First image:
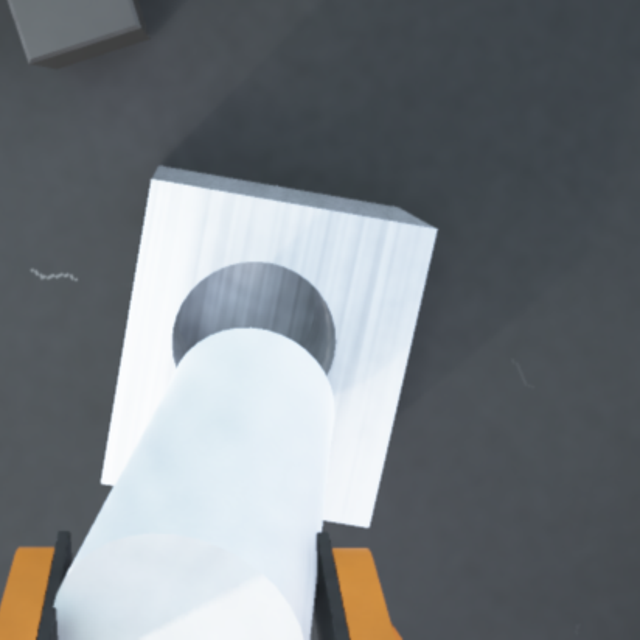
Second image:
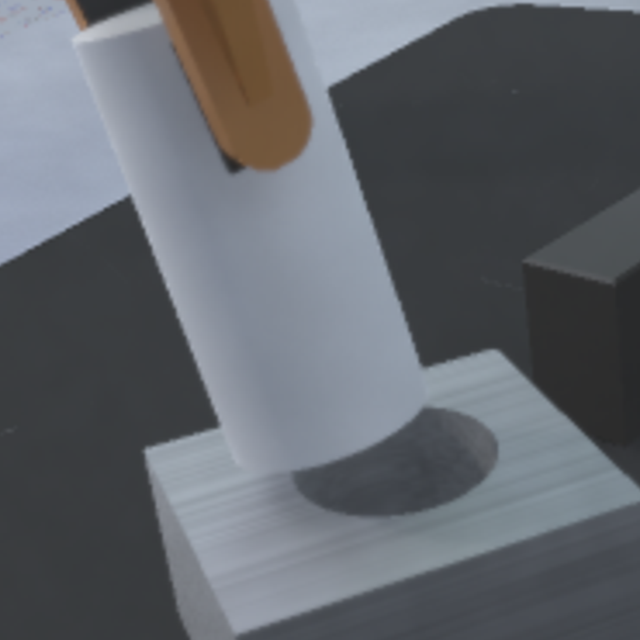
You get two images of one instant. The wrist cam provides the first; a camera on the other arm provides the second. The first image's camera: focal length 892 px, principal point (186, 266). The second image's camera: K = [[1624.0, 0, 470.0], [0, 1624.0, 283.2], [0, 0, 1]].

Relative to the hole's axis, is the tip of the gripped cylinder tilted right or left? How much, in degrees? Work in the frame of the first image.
right, 12°

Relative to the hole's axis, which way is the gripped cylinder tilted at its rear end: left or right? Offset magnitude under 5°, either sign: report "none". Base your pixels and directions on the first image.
left

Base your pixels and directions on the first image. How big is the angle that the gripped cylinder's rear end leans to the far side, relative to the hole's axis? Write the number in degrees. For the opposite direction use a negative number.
4

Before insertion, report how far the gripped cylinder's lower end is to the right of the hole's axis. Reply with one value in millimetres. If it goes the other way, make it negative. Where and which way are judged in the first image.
-2.5

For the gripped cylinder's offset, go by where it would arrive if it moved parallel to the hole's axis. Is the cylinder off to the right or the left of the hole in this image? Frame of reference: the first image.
The left

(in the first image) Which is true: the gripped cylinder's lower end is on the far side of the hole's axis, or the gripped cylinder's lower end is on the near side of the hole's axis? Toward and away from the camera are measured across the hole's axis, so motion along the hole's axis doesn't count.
far side

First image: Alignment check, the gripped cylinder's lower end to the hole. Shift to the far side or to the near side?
near side
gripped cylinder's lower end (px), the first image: (250, 405)
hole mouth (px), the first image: (253, 342)
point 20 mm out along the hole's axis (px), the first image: (263, 381)
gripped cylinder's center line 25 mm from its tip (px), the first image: (224, 491)
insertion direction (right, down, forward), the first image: [0.01, -0.19, 0.98]
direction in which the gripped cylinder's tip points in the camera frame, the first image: [0.20, -0.29, 0.93]
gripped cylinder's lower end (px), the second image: (330, 420)
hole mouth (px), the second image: (395, 458)
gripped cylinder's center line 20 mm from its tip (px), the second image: (277, 274)
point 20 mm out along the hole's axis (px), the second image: (376, 319)
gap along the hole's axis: 8.3 mm
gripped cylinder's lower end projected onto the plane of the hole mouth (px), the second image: (339, 477)
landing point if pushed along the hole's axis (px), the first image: (247, 388)
